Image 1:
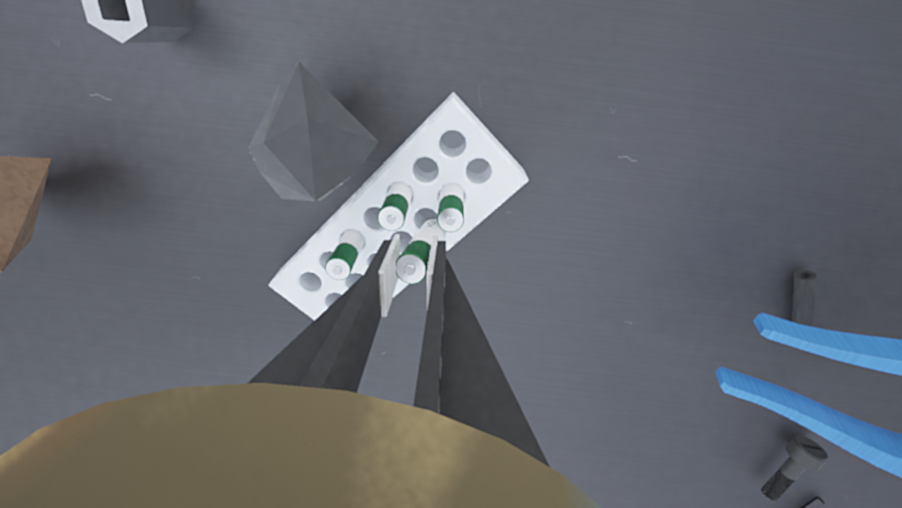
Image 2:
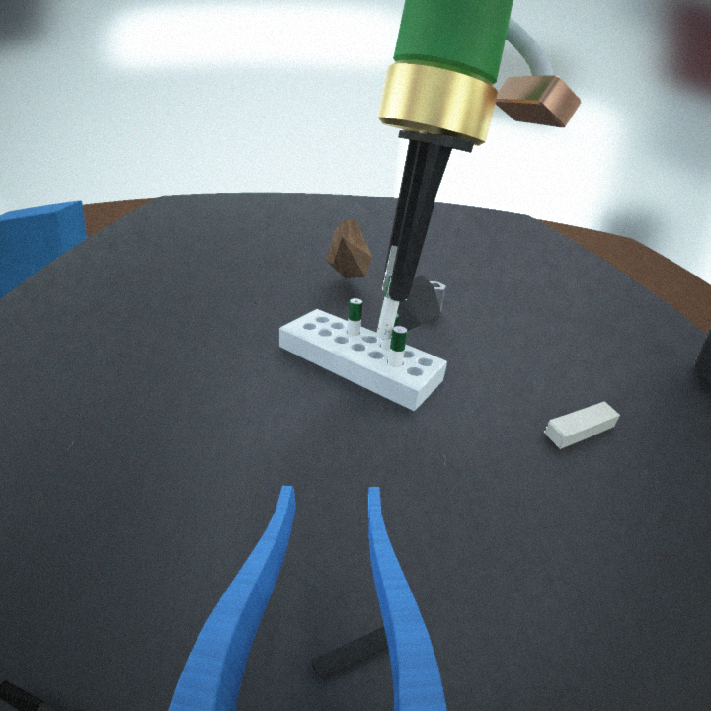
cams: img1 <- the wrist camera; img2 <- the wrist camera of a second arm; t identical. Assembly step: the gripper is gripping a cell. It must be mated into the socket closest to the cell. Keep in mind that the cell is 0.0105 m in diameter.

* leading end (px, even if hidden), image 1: (434, 231)
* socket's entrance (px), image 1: (425, 220)
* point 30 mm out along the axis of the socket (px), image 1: (420, 249)
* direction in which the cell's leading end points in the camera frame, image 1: [0.13, -0.32, 0.94]
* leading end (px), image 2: (383, 337)
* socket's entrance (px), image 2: (376, 354)
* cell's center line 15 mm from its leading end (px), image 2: (387, 317)
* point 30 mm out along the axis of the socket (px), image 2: (380, 317)
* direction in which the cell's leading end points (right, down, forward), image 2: [-0.19, 0.90, 0.40]
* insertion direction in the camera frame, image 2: [-0.07, 0.84, 0.53]
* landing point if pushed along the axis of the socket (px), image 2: (380, 357)
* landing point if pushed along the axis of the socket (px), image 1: (436, 215)
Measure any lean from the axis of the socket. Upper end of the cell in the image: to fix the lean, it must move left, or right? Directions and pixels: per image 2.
left
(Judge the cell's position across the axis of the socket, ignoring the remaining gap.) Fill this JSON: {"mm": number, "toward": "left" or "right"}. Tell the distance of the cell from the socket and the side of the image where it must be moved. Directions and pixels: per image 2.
{"mm": 3.4, "toward": "left"}
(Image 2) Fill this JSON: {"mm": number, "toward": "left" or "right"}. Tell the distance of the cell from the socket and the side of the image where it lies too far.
{"mm": 3.4, "toward": "right"}
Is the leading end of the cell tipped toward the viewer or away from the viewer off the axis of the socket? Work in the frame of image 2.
toward
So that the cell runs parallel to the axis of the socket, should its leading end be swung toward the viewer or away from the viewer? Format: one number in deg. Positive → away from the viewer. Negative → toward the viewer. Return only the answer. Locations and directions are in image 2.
8.9
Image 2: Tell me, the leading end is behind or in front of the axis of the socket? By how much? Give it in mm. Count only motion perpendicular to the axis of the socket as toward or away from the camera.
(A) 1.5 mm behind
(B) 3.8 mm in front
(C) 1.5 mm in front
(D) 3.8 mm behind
B
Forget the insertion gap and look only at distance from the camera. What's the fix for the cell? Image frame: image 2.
Move it away from the camera.
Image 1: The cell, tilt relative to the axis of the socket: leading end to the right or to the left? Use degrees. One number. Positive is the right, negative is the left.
8.0
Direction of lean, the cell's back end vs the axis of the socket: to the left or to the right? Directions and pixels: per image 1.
left
